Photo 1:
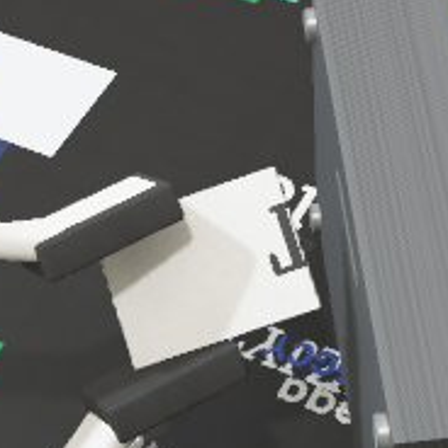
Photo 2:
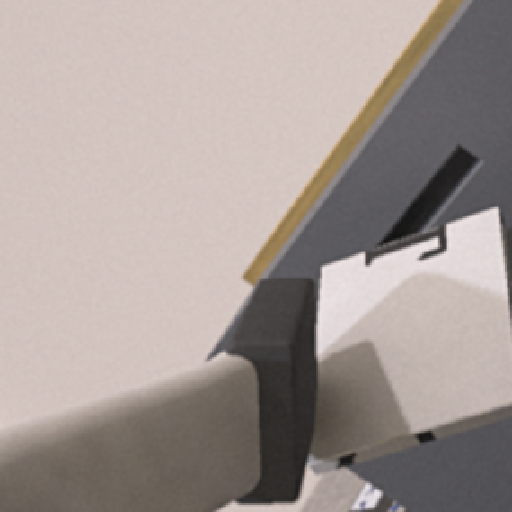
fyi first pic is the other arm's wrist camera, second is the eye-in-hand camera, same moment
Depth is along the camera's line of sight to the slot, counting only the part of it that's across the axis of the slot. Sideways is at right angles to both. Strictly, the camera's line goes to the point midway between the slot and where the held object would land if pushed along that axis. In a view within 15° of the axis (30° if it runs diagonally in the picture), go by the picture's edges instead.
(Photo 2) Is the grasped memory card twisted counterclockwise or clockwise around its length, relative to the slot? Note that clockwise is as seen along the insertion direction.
Clockwise
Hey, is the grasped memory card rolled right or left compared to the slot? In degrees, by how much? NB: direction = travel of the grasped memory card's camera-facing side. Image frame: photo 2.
Right, 35°
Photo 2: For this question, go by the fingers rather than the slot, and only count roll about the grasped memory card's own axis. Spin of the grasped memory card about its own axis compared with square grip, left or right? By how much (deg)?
Left, 22°
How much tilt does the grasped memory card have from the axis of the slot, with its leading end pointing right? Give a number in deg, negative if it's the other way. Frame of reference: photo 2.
-17
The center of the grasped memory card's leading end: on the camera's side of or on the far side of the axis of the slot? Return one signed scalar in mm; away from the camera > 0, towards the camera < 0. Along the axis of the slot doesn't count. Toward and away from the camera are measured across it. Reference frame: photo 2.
-1.8
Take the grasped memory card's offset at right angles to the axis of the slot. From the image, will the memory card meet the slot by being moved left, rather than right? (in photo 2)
Yes
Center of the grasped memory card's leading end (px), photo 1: (298, 236)
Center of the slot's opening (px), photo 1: (345, 221)
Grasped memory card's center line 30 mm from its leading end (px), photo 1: (125, 295)
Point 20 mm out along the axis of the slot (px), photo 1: (222, 234)
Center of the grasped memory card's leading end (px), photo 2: (411, 242)
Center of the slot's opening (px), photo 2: (418, 218)
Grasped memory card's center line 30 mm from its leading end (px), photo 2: (414, 425)
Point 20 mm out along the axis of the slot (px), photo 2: (374, 305)
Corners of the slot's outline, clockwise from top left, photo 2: (459, 146), (480, 161), (380, 283), (360, 269)
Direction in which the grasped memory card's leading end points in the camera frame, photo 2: [-0.01, -0.57, 0.82]
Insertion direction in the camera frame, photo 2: [0.26, -0.46, 0.85]
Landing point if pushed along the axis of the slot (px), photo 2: (427, 210)
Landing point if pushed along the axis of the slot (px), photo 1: (347, 231)
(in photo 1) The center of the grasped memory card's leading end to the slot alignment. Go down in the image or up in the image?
Up
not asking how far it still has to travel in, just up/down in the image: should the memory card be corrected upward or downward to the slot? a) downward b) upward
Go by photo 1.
b
